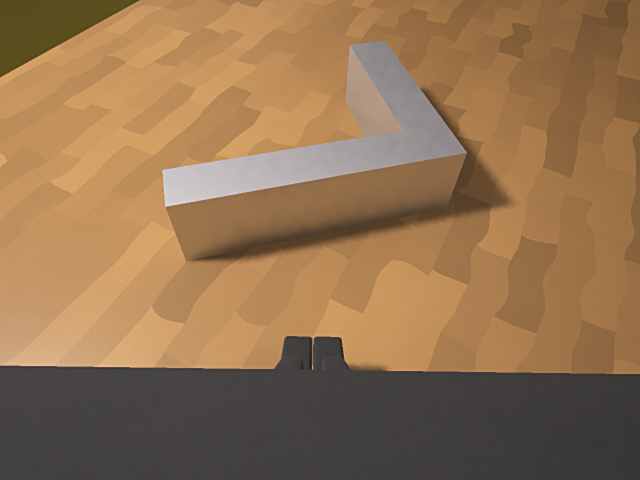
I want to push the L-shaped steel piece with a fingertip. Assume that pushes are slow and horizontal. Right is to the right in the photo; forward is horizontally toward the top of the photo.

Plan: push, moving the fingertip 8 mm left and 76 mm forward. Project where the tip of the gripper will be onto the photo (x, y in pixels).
[295, 182]

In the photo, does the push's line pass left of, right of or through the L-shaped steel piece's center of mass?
Left of it

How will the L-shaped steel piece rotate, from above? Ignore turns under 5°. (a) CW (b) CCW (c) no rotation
a

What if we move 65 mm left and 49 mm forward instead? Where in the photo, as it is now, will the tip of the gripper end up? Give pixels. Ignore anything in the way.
[147, 229]
